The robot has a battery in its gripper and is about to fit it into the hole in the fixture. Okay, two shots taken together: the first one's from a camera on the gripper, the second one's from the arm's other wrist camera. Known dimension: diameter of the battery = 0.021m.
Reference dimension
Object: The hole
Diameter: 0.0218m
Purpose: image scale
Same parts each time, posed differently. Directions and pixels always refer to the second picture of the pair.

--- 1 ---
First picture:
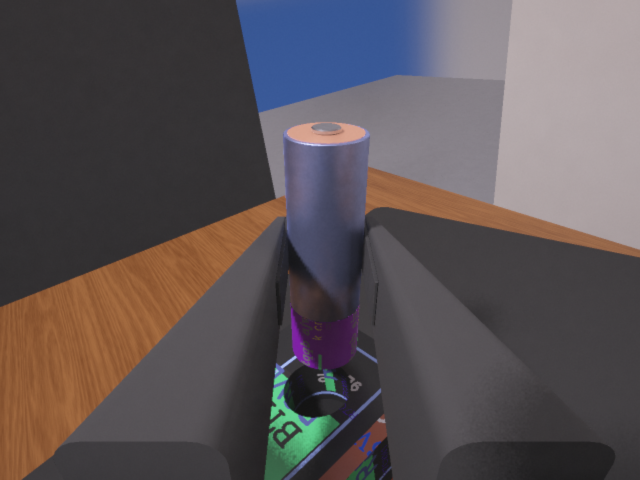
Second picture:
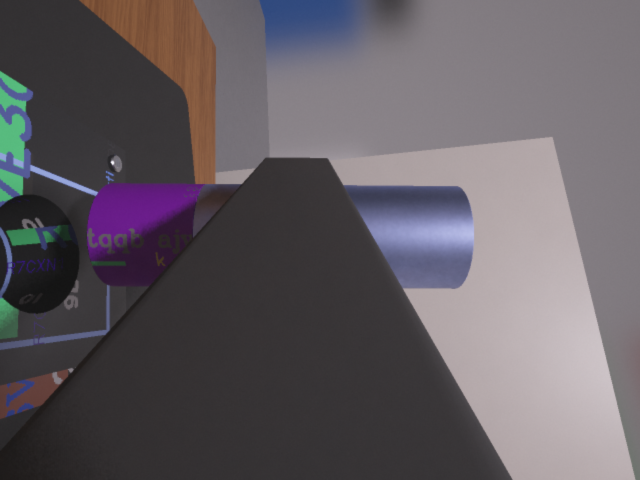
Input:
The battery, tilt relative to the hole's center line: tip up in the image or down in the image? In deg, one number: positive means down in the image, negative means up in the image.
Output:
-6

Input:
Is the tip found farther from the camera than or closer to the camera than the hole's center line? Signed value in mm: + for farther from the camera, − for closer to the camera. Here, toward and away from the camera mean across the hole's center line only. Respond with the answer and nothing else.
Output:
+9

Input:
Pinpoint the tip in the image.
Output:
(114, 234)

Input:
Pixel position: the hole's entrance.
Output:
(39, 253)

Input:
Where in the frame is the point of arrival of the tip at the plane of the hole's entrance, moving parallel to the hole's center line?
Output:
(72, 238)

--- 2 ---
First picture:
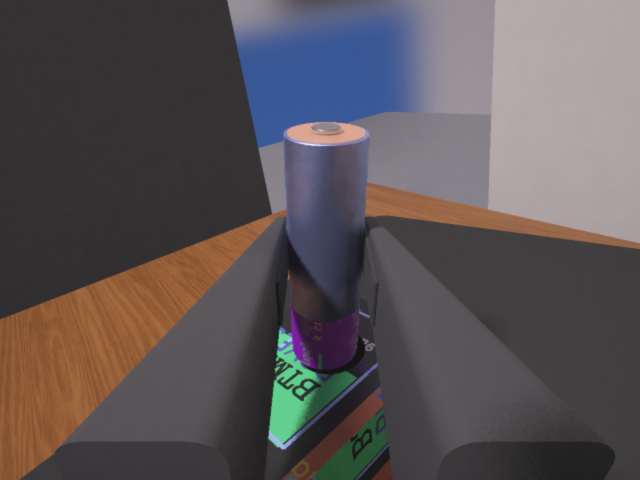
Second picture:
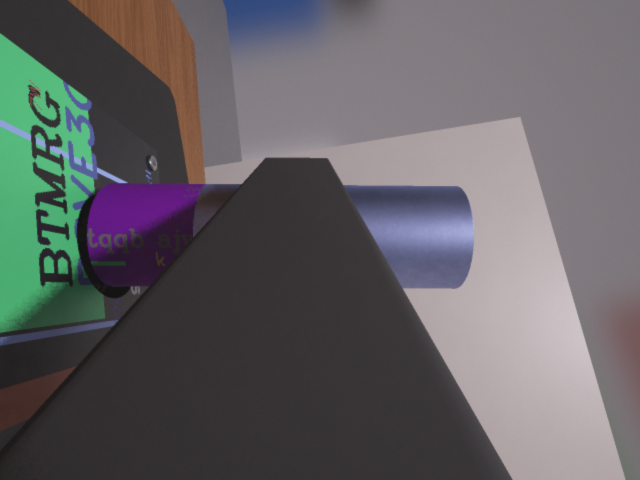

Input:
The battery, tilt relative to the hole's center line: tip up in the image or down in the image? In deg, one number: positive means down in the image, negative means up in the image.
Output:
-9

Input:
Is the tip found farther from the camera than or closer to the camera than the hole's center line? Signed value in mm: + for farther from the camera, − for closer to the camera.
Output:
-1

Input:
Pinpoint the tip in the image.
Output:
(114, 234)

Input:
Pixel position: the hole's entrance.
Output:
(110, 245)

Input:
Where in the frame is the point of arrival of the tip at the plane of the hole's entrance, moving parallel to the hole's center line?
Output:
(106, 235)
